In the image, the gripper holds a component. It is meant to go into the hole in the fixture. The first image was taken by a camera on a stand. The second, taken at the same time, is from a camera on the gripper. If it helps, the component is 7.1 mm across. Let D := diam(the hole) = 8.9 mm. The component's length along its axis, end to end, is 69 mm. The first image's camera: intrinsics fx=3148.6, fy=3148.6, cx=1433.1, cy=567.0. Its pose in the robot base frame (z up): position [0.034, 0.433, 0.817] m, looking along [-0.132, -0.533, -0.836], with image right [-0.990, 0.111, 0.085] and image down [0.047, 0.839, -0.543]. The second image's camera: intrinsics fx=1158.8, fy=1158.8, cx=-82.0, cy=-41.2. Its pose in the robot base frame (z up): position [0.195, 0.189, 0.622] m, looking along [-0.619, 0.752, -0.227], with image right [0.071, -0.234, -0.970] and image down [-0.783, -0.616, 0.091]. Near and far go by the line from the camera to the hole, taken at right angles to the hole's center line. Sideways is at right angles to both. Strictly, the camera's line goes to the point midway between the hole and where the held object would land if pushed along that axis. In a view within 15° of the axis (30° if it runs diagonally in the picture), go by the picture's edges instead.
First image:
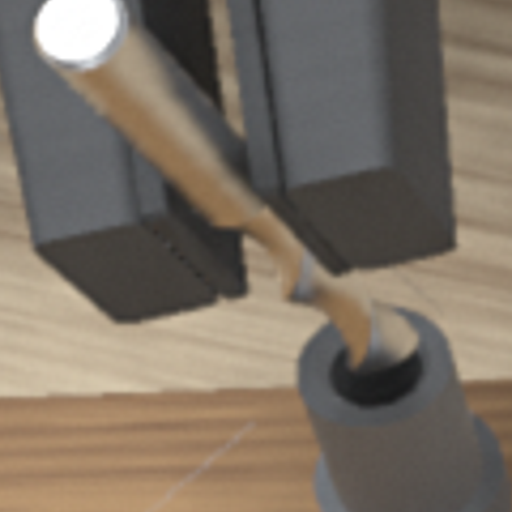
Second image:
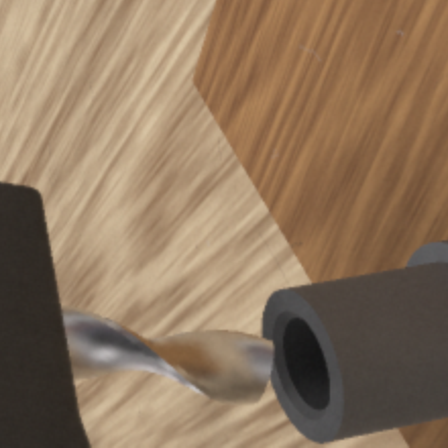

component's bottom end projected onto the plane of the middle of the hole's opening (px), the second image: [291, 366]
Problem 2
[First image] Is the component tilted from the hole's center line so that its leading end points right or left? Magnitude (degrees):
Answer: right, 12°
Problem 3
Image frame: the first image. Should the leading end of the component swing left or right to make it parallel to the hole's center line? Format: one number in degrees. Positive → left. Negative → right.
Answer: +12
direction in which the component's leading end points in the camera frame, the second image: [0.98, 0.18, 0.10]
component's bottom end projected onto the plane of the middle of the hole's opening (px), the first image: [390, 372]
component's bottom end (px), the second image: [262, 371]
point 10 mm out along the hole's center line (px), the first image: [353, 302]
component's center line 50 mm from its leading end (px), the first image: [178, 131]
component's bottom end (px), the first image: [384, 352]
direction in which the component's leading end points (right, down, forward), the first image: [0.02, 0.29, 0.96]
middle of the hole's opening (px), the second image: [299, 364]
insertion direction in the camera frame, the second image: [0.97, -0.09, 0.23]
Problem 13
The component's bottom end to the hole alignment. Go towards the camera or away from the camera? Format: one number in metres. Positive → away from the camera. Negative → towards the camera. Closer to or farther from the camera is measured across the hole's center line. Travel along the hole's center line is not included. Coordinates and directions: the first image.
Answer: +0.0013
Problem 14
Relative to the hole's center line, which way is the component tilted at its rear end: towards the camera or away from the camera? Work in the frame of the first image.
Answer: towards
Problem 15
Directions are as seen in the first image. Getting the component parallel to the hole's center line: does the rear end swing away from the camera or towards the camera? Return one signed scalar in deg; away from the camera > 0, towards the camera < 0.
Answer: +12
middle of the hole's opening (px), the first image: [374, 365]
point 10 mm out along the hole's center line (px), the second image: [208, 382]
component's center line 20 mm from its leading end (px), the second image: [70, 343]
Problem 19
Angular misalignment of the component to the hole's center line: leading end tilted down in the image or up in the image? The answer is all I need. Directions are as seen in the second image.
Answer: down
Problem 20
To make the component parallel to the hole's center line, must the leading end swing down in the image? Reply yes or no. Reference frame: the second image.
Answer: no
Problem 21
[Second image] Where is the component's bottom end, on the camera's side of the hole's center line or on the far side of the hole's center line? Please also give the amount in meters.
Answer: far side, 0.0018 m
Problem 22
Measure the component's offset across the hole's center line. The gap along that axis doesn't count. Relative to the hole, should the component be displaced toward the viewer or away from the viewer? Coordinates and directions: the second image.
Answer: Toward the viewer
